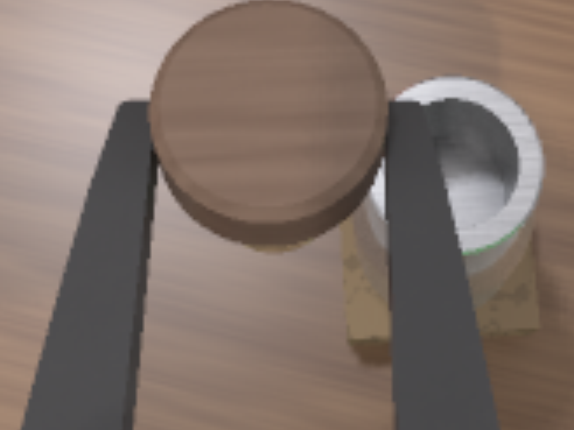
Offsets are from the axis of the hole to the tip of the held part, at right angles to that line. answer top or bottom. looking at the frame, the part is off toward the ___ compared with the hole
bottom
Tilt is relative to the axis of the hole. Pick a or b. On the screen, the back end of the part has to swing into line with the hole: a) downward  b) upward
a
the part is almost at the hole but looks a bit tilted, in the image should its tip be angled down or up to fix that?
its tip should be angled up.
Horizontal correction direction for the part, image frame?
right
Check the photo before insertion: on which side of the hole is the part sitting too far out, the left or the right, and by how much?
The left, 19.0 mm
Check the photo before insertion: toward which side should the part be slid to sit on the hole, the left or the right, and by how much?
The right, 19.0 mm
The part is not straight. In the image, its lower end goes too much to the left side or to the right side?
left
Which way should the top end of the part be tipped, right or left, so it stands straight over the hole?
It should be tipped left.
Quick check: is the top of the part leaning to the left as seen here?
No.
